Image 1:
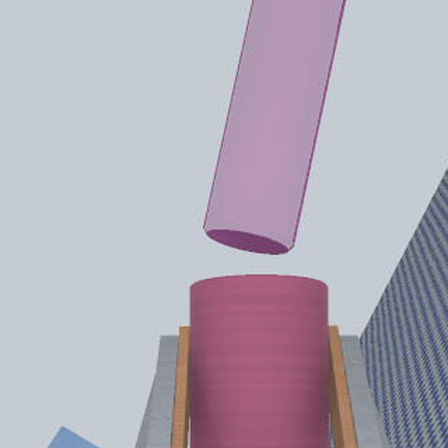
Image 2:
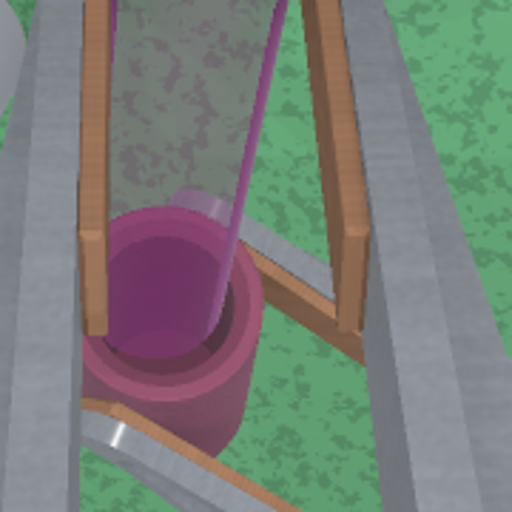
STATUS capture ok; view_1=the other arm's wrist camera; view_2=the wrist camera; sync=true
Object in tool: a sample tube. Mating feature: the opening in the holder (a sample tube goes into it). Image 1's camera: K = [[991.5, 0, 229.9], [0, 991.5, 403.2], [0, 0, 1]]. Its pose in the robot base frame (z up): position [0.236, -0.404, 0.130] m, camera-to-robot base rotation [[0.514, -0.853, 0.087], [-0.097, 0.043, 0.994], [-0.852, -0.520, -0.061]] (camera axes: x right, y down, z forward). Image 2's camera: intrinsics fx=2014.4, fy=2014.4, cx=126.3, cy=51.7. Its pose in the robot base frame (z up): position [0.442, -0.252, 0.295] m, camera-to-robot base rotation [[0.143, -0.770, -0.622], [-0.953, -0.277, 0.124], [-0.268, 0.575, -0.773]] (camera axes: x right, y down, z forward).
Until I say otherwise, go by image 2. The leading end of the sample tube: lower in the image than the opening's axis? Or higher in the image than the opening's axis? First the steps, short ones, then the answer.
Leading end at (152, 297), opening at (163, 301)
Gap along the axis ≈ 7.7 mm
Pushed straight in, it lands at (152, 313)
Its miss has a component of 12.6 px down in the image
Scale that way ≈ 8.24 px/mm
Offset = 12.6 / 8.24 = 1.5 mm
Answer: lower

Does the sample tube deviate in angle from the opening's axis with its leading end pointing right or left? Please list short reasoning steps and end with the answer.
Leading end at (152, 297)
50 mm back along its center line: (186, 66)
If it were straight, that would be at (150, 163)
The difference has a component of 37.3 px right
At about 10.75 px/mm, that's 37.3 / 10.75 = 3.5 mm
Its tail end leans asin(3.5 / 50) = 4° that way, so its leading end points left
Answer: left

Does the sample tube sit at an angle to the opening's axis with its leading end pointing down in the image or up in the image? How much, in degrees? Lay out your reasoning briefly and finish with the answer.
Leading end at (152, 297)
50 mm back along its center line: (186, 66)
If it were straight, that would be at (150, 163)
The difference has a component of 100.9 px up in the image
At about 10.15 px/mm, that's 100.9 / 10.15 = 9.9 mm
Its tail end leans asin(9.9 / 50) = 11° that way, so its leading end points down in the image
Answer: down, 11°
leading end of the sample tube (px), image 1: (247, 242)
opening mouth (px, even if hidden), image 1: (258, 285)
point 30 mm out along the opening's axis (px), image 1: (258, 114)
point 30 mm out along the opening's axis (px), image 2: (164, 231)
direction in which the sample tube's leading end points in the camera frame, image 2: [-0.05, 0.54, 0.84]
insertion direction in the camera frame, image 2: [0.02, 0.36, 0.93]
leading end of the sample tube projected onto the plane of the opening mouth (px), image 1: (247, 286)

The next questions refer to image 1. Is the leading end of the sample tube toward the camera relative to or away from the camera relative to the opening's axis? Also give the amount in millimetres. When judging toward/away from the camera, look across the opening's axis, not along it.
away, 0.6 mm

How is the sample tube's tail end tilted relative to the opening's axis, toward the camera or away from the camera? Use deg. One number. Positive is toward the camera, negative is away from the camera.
-1
